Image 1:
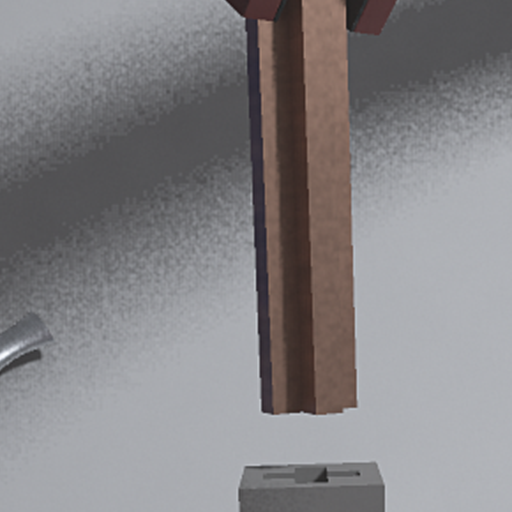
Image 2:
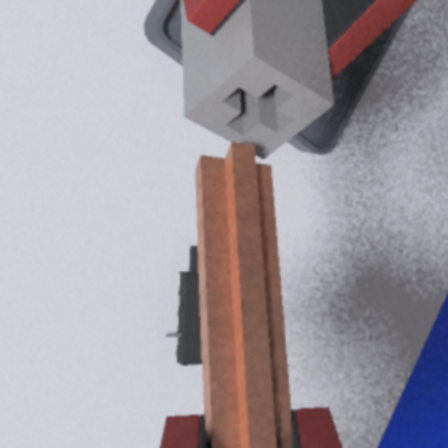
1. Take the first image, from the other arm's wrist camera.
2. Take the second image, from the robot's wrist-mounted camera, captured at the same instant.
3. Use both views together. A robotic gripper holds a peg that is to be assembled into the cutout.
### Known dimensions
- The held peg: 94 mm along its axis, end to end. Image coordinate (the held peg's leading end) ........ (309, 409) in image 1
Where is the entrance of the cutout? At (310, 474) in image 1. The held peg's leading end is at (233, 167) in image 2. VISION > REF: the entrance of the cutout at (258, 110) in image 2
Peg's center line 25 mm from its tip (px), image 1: (303, 228)
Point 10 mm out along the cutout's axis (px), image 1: (308, 401)
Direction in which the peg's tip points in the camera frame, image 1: [0.03, 0.99, 0.16]
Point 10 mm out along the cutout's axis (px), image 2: (262, 154)
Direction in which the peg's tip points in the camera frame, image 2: [-0.06, -0.85, 0.53]
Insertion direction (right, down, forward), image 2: [-0.06, -0.85, 0.53]
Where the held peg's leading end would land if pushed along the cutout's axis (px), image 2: (231, 133)
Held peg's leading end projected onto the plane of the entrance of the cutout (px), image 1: (311, 466)

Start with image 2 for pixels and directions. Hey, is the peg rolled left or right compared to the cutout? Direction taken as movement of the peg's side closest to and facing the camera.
Left

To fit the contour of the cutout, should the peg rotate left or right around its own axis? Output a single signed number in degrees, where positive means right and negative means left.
25

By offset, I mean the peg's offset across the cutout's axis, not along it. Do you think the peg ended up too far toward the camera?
No
